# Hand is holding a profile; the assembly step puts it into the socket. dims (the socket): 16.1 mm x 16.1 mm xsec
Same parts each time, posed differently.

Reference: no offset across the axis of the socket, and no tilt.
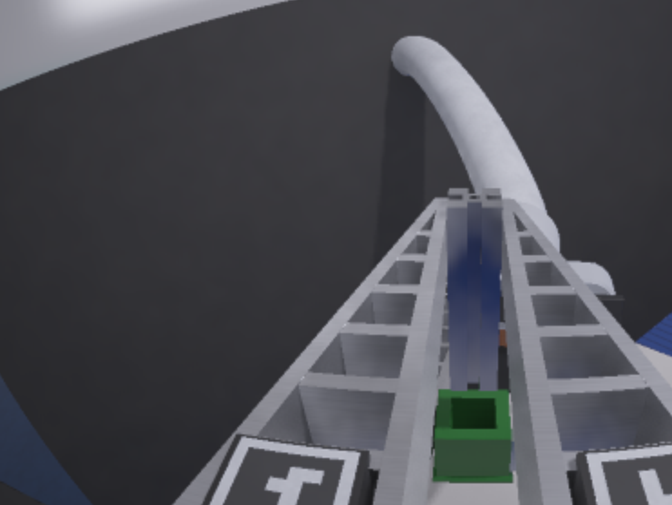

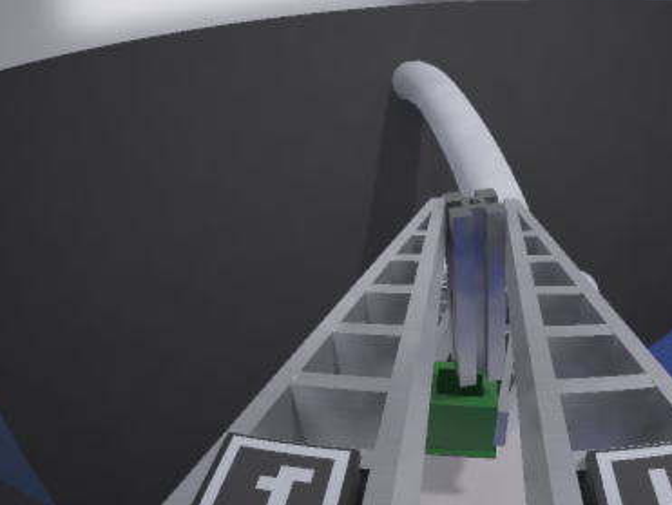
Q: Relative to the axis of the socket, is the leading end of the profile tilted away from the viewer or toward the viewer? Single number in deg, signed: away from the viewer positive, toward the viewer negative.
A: +11
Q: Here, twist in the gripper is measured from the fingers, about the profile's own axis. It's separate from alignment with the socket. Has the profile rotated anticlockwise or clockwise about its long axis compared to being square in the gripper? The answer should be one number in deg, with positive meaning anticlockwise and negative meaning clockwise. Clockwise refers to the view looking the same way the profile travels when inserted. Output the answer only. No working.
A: +13
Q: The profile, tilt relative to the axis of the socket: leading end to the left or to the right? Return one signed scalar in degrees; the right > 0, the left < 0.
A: +5

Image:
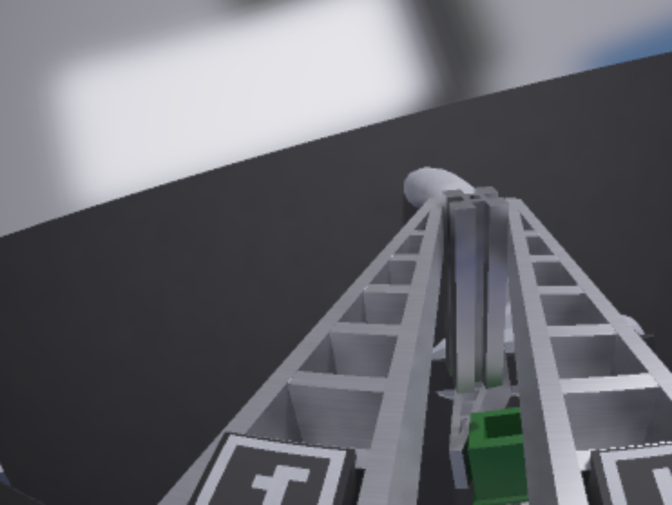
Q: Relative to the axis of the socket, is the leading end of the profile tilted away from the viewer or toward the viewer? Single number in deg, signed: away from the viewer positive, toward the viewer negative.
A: +18
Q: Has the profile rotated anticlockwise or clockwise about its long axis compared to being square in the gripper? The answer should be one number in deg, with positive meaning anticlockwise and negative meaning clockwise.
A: +17
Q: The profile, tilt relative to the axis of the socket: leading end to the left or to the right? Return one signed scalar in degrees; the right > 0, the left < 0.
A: -7

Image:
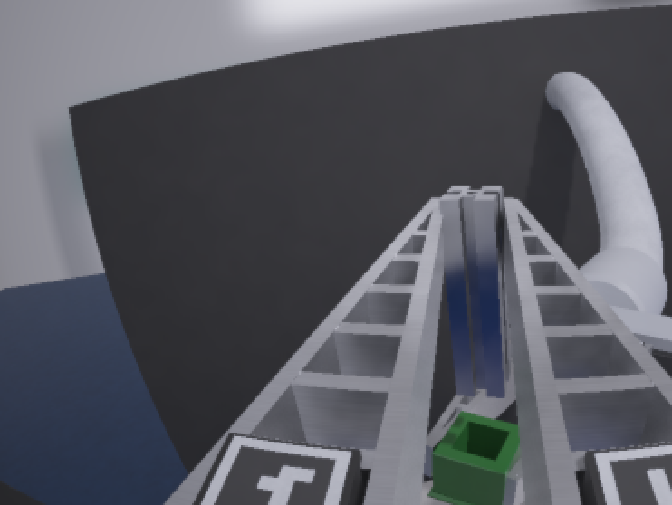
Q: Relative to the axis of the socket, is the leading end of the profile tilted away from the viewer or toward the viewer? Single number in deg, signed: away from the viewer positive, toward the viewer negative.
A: -2
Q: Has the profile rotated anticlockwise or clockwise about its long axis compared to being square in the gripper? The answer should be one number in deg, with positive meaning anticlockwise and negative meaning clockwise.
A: -11
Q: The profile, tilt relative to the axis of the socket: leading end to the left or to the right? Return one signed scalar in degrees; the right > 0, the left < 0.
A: +6

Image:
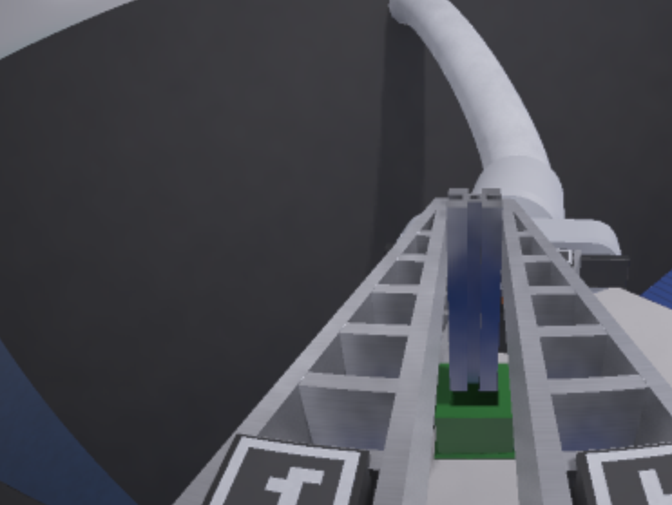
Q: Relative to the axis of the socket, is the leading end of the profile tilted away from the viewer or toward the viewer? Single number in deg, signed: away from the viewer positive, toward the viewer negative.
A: -6
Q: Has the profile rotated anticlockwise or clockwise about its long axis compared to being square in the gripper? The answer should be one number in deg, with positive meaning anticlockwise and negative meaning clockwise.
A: 0
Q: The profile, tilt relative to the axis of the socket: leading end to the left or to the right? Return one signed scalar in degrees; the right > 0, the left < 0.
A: -1
